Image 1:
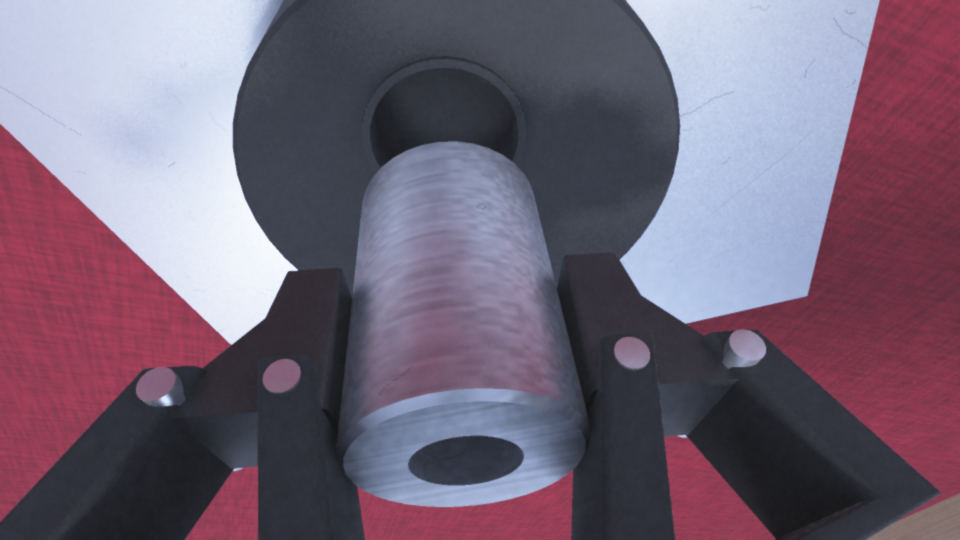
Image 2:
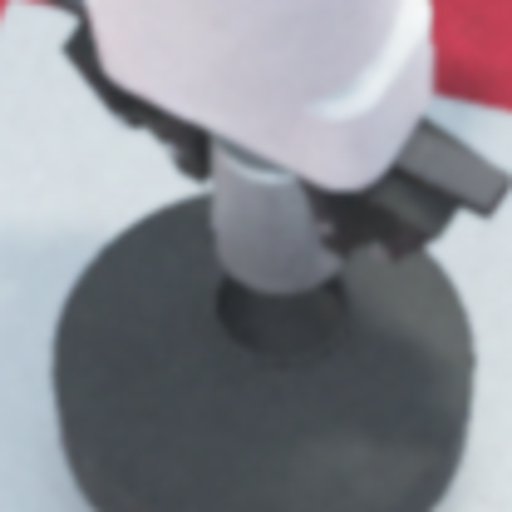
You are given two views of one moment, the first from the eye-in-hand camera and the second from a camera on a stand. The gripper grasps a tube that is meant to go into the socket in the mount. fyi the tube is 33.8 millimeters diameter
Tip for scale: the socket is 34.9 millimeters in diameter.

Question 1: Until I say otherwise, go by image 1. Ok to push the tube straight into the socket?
Yes. It's lined up and straight, so guide it straight in.
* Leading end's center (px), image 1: (449, 215)
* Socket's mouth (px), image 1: (445, 140)
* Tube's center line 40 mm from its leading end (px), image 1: (462, 396)
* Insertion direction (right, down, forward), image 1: [-0.07, -0.70, 0.71]
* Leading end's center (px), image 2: (282, 237)
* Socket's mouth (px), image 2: (281, 302)
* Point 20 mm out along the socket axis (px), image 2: (281, 258)
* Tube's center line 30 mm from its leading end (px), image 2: (280, 168)
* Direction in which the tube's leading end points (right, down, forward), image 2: [0.04, 0.53, 0.85]
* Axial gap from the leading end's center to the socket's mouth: 28.6 mm
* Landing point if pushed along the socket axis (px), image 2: (282, 301)
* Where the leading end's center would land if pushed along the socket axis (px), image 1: (445, 138)

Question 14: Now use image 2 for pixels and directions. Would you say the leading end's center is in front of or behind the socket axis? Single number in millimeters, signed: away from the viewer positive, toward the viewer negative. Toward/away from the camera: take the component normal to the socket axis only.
0.2
